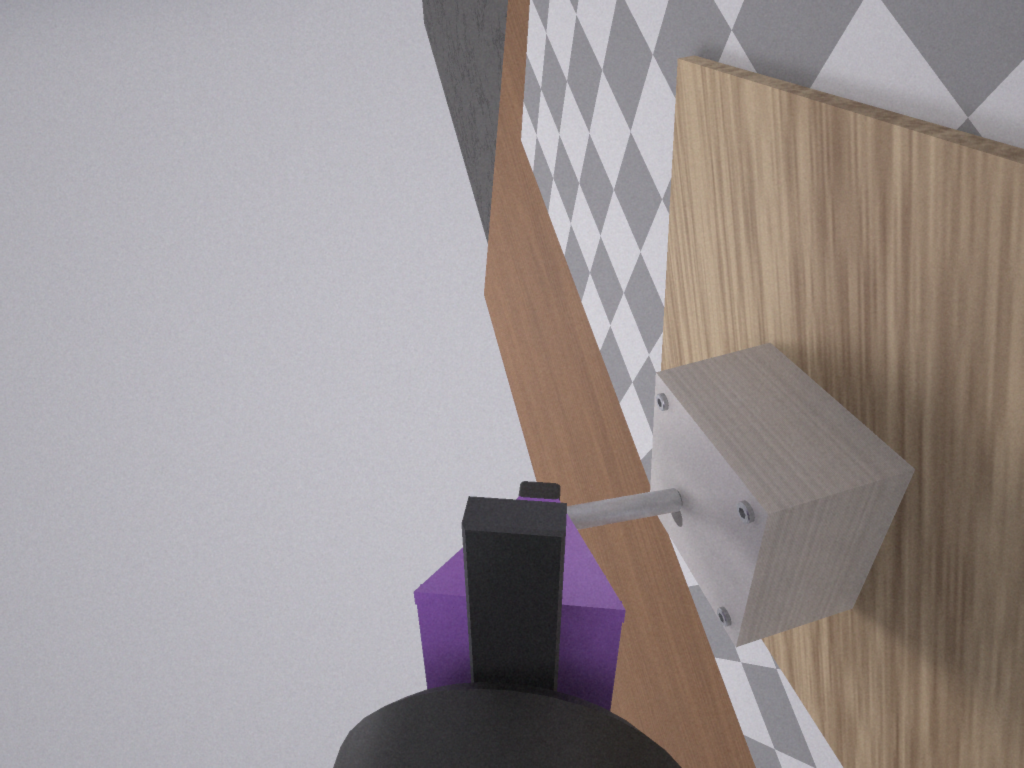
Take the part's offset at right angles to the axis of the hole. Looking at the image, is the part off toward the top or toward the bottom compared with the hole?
It's off toward the top of the image.
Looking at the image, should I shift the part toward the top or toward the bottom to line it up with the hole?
Shift it toward the bottom of the image.
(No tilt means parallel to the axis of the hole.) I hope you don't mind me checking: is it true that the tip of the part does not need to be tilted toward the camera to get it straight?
No
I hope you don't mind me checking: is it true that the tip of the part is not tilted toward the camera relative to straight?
Yes
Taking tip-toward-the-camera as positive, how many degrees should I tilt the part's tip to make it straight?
6 degrees
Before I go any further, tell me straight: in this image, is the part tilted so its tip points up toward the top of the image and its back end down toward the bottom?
No
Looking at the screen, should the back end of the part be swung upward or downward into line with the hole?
downward
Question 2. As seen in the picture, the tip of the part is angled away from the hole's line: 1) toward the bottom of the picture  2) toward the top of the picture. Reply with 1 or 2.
1
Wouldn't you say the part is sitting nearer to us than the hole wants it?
Yes
